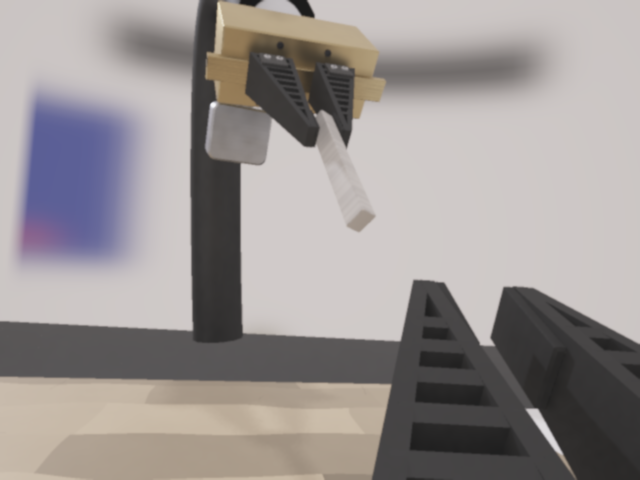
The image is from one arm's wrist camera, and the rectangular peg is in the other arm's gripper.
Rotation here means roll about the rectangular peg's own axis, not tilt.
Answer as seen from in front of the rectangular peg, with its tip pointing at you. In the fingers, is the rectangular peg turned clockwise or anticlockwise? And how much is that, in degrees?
26° clockwise

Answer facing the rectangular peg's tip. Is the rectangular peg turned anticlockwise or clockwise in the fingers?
Clockwise
